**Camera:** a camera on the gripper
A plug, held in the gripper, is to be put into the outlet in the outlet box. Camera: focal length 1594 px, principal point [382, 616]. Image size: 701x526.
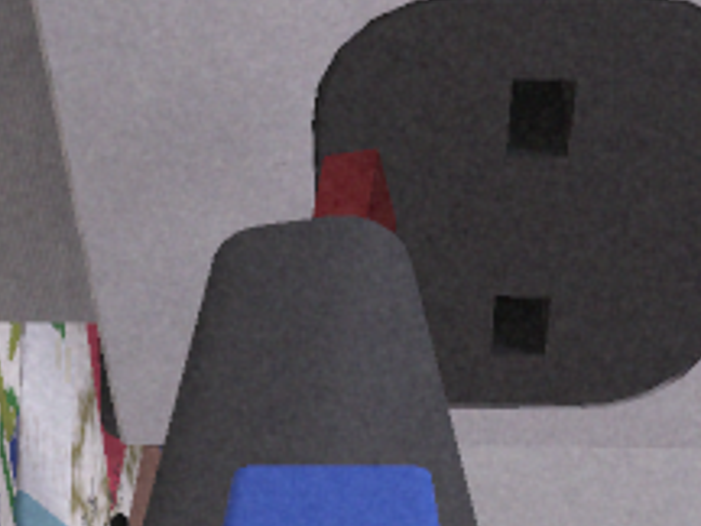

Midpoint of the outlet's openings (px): [529, 230]
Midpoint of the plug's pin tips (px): [393, 303]
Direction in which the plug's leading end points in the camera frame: [0.09, -0.75, 0.65]
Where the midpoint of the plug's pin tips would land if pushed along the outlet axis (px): [393, 227]
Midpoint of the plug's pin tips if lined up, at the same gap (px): [534, 306]
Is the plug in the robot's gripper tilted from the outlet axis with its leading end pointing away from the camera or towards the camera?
Away
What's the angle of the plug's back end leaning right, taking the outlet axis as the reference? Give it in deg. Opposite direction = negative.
-4
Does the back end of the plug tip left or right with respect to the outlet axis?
Left
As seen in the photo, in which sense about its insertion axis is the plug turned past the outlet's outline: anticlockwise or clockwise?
anticlockwise
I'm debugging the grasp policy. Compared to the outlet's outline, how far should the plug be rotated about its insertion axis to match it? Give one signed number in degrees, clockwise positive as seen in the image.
13°
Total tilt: 8 deg
